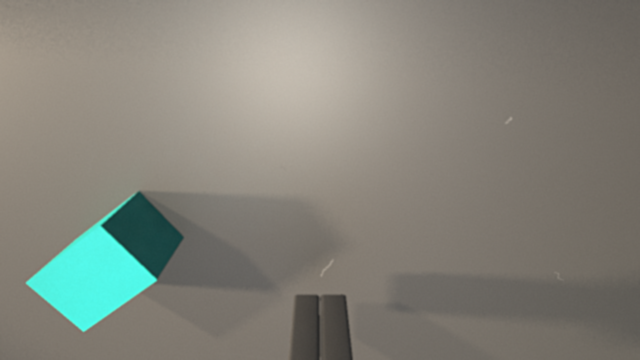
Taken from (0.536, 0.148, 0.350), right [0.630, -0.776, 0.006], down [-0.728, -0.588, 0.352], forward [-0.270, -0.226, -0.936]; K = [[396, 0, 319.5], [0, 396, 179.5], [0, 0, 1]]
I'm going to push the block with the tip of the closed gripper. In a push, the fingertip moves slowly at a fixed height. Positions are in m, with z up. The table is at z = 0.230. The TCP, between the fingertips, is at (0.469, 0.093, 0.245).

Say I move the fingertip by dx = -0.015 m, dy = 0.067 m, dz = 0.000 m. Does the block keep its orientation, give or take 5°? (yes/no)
no

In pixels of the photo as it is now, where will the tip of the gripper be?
(114, 230)

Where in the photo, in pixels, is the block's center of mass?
(112, 257)
